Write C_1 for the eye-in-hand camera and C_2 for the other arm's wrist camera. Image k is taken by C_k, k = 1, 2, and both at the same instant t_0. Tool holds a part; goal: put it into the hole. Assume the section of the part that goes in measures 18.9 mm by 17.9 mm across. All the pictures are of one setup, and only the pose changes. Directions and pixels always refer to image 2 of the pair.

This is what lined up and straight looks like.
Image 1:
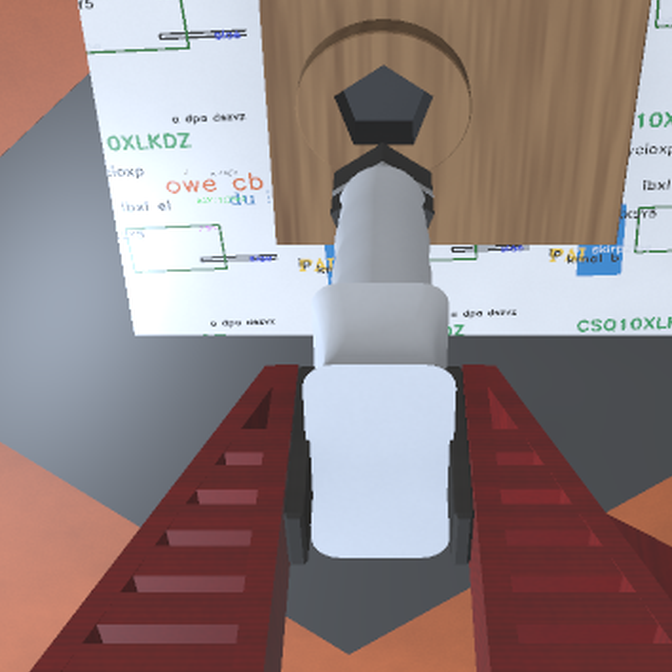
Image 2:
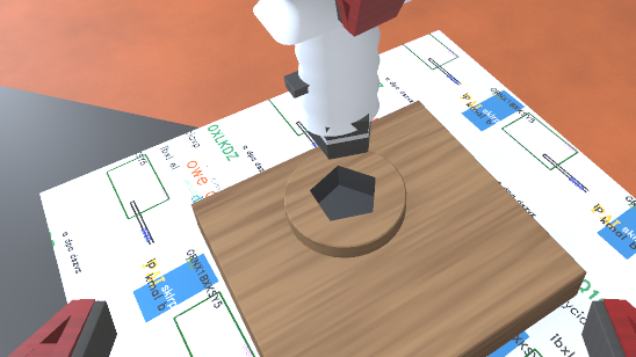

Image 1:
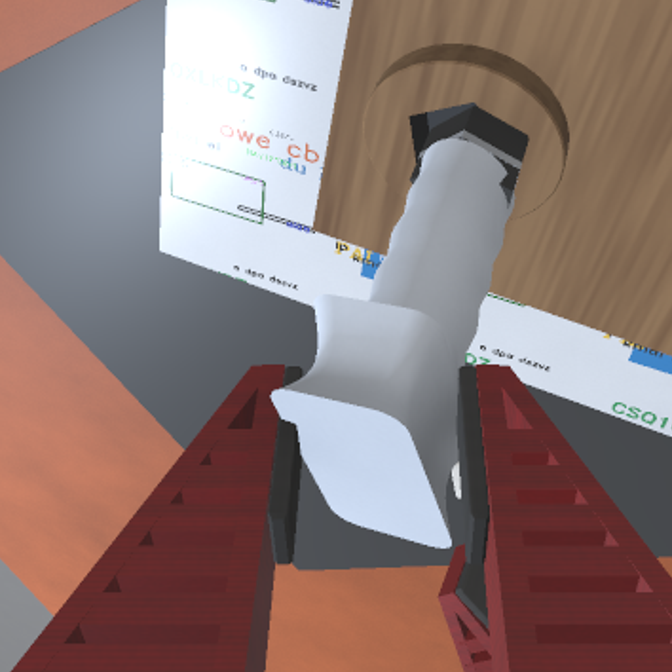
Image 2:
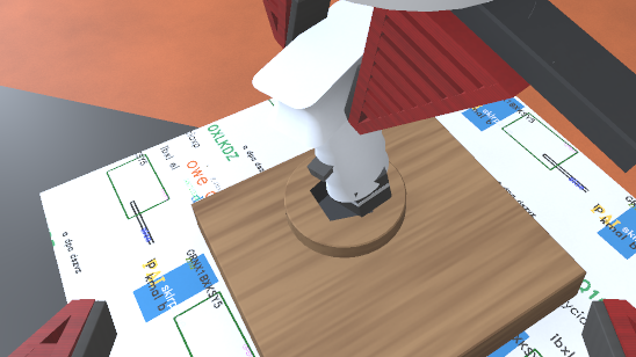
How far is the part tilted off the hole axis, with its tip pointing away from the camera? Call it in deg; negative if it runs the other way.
+3
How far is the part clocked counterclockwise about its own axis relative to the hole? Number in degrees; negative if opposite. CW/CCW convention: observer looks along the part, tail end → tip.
+21
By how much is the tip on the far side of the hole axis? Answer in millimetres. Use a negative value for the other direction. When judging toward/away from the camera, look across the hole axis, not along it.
-1.0
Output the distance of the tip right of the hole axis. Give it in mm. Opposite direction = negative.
+5.7
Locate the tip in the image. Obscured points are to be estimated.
(362, 191)

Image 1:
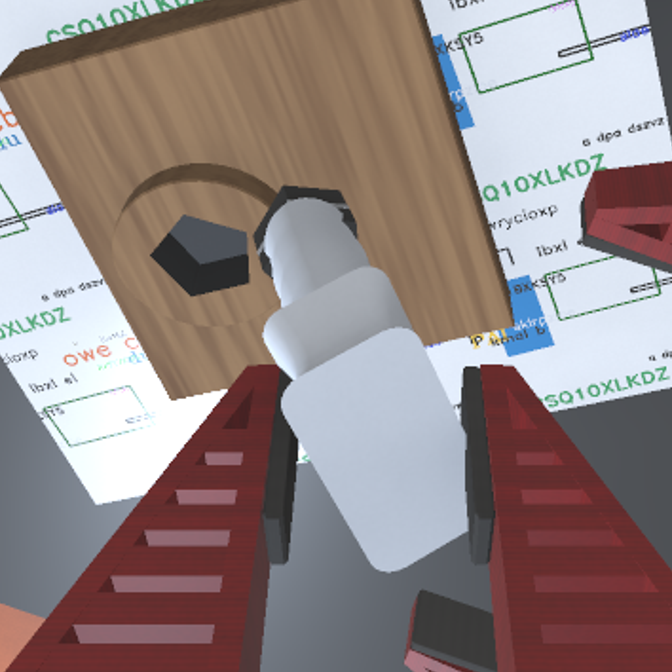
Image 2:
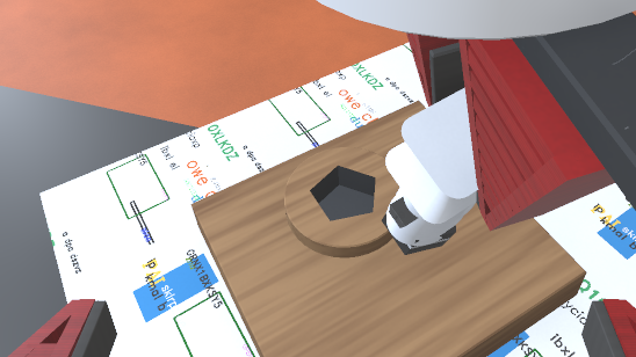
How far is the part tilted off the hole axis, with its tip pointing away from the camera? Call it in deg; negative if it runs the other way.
+14
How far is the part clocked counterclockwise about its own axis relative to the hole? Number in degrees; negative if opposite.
+4
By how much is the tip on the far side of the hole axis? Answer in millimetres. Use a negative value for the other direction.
-16.9
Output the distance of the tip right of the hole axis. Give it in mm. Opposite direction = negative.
+21.1
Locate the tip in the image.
(413, 224)

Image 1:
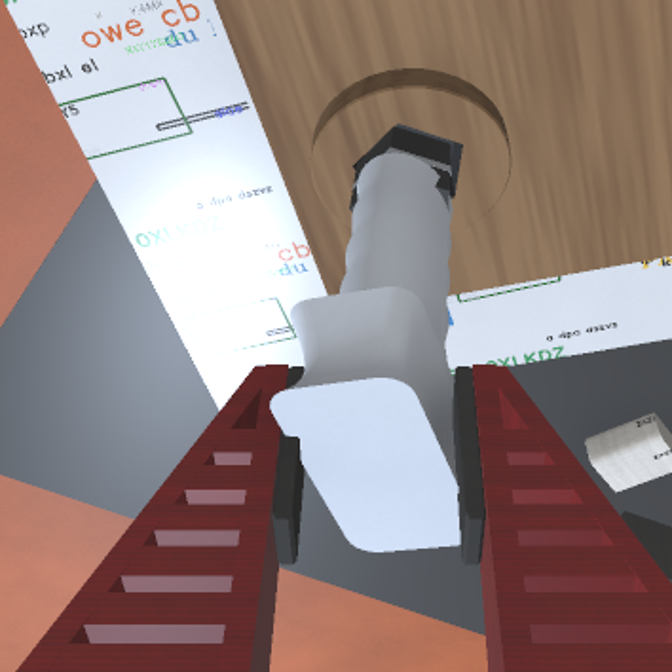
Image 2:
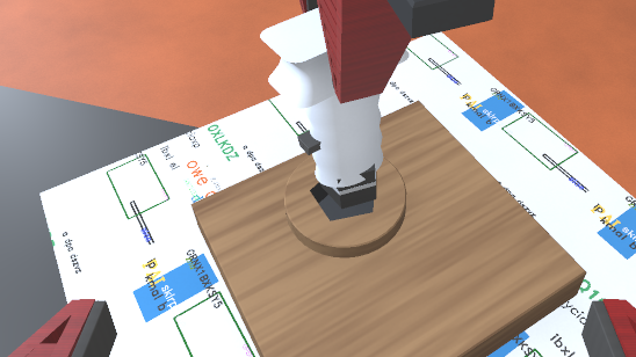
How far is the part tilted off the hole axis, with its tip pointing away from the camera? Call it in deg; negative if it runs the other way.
-5
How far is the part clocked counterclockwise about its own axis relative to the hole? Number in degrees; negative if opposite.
+4
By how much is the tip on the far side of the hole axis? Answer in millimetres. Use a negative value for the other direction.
+1.2
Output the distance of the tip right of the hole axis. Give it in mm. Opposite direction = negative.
+2.2
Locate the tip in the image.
(351, 187)

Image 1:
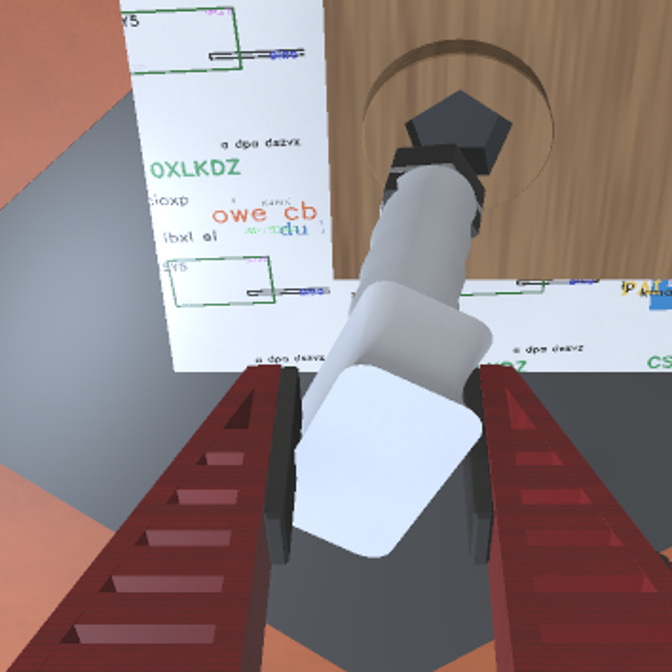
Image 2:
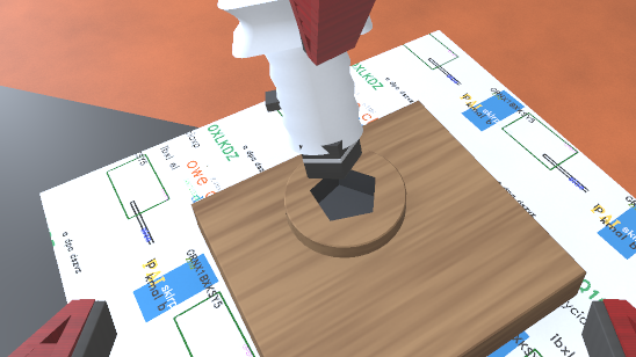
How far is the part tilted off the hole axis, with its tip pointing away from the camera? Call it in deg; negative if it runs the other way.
-9
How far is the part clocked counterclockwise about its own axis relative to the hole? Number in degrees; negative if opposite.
-22
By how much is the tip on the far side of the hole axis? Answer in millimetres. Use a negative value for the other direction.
+3.9
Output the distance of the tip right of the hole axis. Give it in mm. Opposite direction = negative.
-3.7
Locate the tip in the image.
(331, 161)
